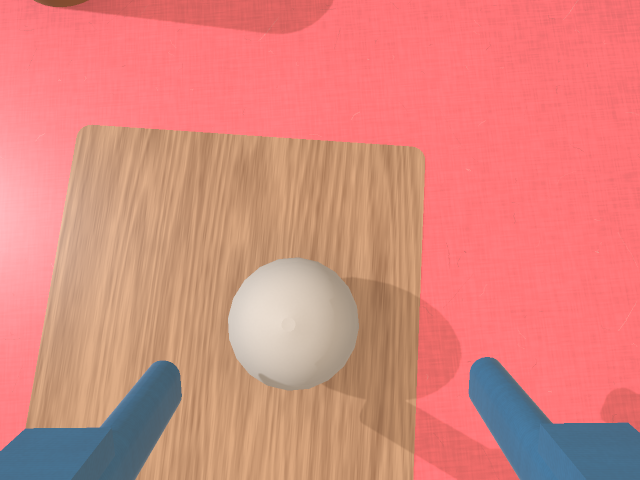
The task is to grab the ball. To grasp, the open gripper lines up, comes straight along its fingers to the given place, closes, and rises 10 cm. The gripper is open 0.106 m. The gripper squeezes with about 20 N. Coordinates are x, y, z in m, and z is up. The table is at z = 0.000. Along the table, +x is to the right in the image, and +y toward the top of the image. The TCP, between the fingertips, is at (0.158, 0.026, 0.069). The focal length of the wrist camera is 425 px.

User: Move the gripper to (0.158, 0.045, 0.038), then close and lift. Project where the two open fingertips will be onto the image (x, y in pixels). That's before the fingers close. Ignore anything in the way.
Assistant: (207, 327) and (442, 324)

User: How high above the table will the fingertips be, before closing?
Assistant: 0.038 m

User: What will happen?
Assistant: It's held firmly, and lifts cleanly.

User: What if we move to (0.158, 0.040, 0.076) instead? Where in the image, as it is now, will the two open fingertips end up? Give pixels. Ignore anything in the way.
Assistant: (177, 347) and (472, 344)

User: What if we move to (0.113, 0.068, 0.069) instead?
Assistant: (72, 270) and (345, 267)

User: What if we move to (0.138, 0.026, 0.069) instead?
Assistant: (127, 383) and (413, 380)

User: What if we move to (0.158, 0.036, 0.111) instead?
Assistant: (134, 371) and (516, 367)

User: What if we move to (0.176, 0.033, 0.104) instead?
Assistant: (206, 381) and (570, 377)

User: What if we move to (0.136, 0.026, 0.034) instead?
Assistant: (158, 370) and (392, 367)
